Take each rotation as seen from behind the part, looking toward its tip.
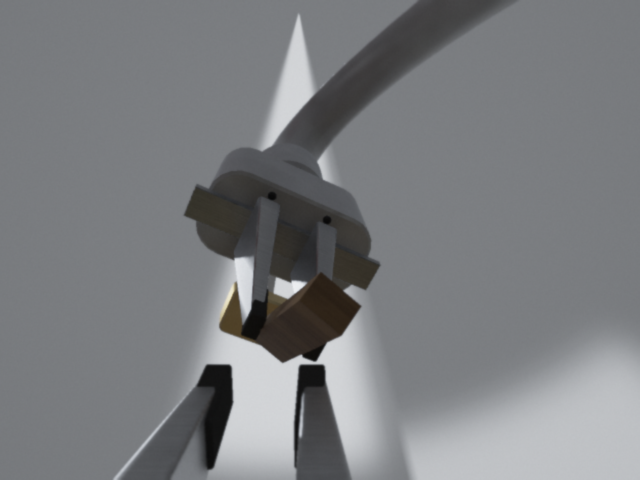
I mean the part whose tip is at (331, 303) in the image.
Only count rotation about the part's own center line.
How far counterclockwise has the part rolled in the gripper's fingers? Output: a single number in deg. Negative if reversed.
20
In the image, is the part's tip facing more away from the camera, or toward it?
toward
